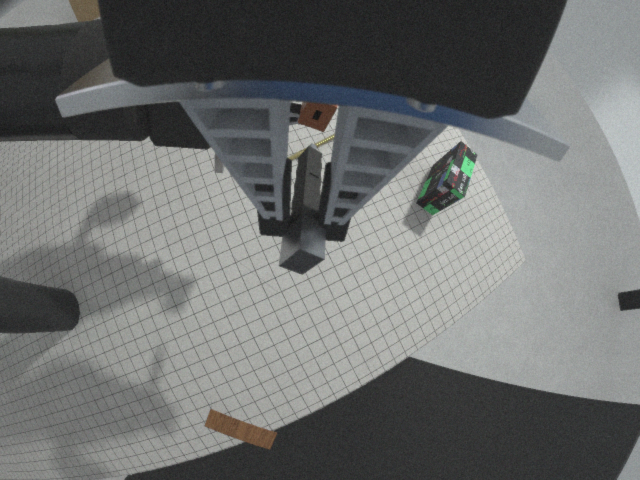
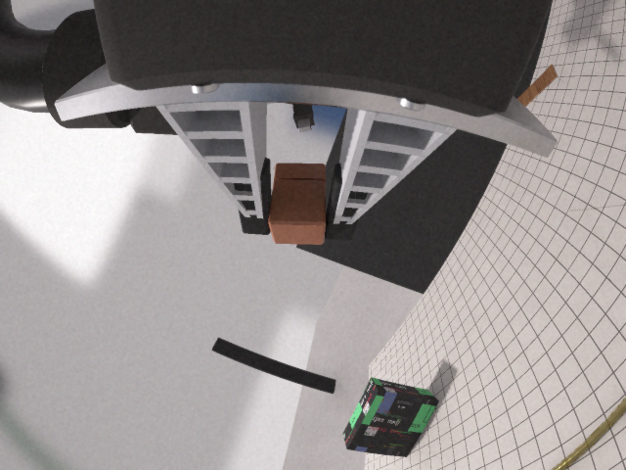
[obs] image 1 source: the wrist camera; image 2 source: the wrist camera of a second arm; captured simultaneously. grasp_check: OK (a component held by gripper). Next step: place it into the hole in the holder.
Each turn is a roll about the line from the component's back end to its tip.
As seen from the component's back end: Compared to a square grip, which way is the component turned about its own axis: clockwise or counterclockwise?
Clockwise
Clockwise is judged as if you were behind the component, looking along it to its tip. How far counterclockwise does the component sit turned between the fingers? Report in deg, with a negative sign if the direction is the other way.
-30.3
